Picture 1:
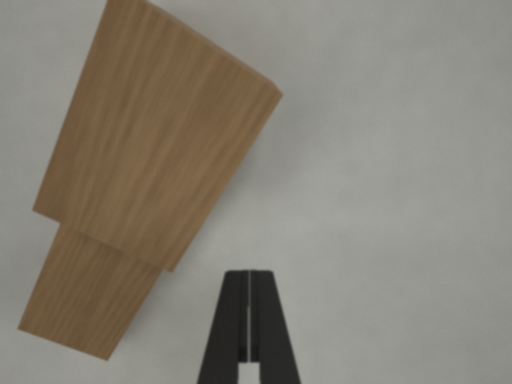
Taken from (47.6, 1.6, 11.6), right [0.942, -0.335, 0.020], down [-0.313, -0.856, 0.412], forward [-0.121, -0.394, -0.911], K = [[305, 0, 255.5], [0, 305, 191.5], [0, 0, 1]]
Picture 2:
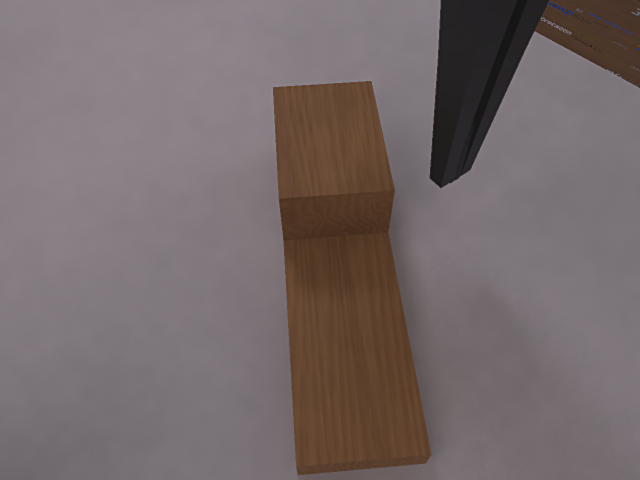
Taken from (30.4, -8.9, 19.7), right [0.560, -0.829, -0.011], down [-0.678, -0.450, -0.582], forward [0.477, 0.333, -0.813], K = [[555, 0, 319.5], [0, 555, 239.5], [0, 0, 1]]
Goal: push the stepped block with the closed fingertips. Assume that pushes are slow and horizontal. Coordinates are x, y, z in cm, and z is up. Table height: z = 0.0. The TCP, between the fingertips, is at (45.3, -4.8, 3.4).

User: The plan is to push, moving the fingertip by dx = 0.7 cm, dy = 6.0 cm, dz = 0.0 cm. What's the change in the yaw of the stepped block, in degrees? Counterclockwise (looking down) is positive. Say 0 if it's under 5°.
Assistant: 19

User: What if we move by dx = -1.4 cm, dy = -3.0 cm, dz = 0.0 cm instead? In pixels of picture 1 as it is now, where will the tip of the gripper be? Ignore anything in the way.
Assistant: (241, 345)

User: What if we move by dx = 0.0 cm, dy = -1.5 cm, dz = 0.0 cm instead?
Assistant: (263, 308)
